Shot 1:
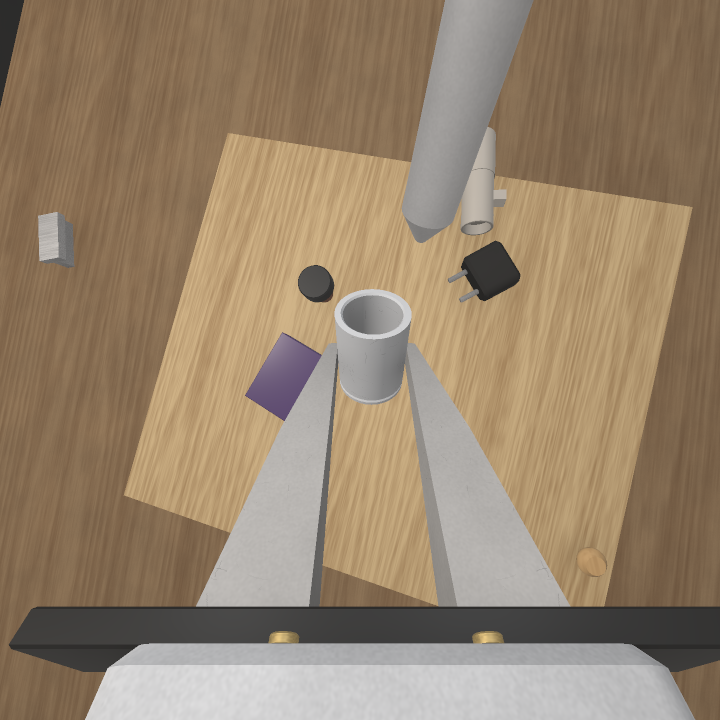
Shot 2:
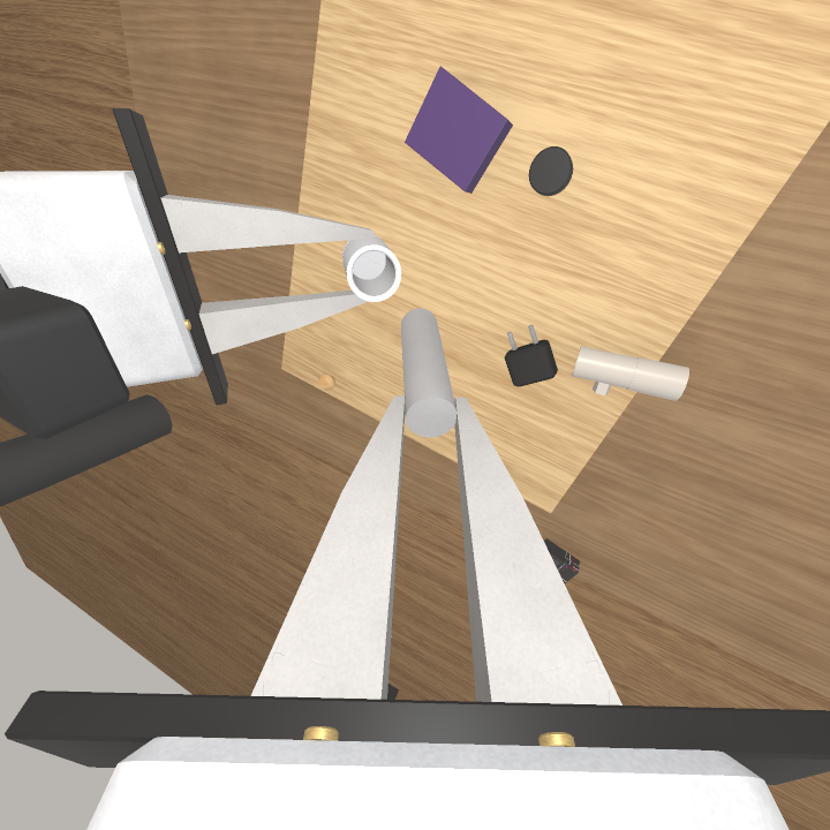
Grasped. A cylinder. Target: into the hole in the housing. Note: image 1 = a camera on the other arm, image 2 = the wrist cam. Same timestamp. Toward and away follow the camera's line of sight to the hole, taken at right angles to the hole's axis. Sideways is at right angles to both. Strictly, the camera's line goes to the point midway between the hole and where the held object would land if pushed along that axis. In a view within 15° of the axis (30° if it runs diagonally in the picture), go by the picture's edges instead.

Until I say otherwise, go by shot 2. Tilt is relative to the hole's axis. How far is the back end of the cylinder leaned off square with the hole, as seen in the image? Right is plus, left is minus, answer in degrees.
-11°

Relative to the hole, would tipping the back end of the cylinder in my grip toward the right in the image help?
Yes

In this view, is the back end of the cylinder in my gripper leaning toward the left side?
Yes

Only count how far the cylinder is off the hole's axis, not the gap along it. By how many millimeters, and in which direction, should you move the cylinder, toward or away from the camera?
24.0 mm toward the camera

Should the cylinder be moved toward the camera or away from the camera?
toward the camera

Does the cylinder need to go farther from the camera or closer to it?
Closer to the camera, by 24.0 mm.

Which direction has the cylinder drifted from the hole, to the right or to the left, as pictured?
It has drifted to the right.

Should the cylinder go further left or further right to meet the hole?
left
